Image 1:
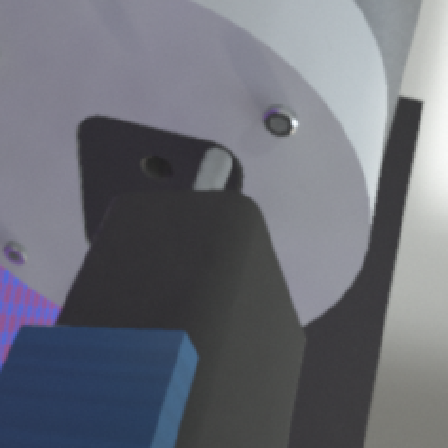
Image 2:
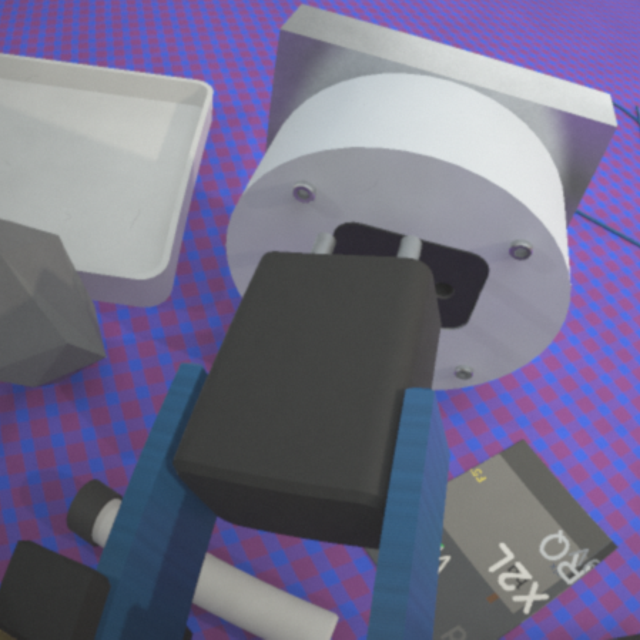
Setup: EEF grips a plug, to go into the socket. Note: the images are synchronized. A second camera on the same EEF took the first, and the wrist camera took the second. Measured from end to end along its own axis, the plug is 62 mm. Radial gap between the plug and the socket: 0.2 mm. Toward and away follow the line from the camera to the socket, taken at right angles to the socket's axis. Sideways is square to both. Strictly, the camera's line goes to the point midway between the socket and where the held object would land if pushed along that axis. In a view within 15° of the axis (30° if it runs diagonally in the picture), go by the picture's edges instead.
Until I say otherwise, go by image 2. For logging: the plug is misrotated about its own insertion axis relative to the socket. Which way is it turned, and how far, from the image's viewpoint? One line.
counterclockwise 19 degrees

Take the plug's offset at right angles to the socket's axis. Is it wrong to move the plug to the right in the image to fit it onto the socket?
No

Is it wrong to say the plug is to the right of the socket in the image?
Yes

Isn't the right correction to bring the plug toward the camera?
No
